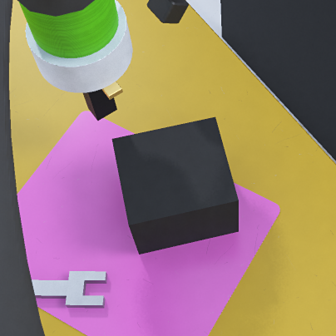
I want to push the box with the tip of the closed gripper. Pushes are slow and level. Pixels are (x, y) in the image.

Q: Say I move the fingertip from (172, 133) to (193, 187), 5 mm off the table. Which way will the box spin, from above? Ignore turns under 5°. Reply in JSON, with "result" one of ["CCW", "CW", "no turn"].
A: {"result": "CW"}
